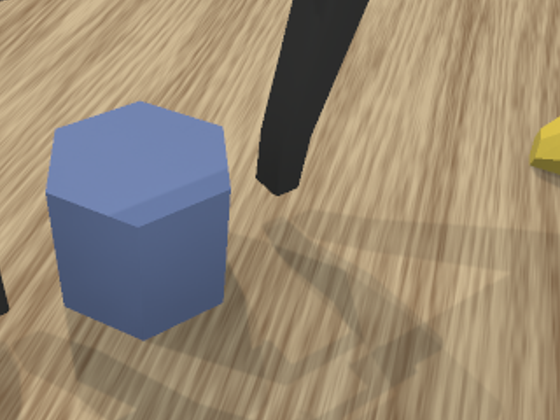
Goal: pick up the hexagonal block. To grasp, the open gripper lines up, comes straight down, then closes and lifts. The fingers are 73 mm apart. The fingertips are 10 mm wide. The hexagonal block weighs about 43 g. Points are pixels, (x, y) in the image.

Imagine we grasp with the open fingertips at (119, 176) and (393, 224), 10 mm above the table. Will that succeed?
No.
